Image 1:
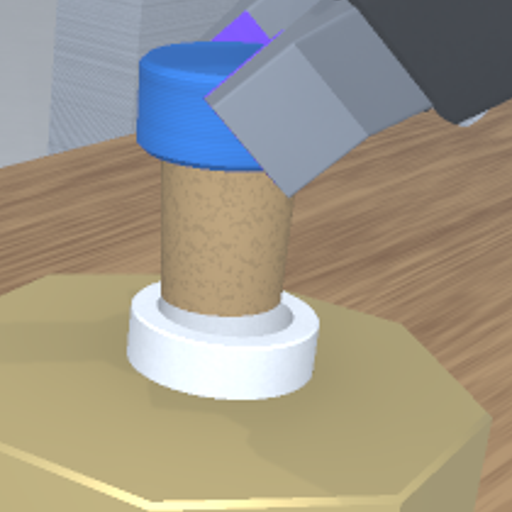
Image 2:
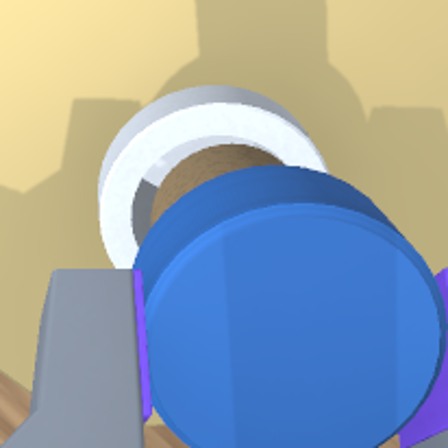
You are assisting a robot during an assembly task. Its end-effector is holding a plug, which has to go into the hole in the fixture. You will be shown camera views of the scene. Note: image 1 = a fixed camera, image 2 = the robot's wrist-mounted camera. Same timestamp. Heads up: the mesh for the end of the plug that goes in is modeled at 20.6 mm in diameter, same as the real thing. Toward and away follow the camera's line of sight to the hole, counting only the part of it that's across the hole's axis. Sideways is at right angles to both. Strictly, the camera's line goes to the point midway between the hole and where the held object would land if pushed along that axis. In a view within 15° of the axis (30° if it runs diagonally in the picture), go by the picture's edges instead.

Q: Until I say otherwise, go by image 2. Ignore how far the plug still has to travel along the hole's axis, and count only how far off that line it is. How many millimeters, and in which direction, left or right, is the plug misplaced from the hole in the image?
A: 1.3 mm, right
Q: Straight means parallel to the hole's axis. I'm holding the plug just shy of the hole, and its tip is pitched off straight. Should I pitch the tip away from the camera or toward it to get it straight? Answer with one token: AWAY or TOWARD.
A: TOWARD
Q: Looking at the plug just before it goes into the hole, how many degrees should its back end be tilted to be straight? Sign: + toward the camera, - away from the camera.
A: -2°
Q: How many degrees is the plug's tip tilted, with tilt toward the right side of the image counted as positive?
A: -2°
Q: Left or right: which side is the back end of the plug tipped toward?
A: Right
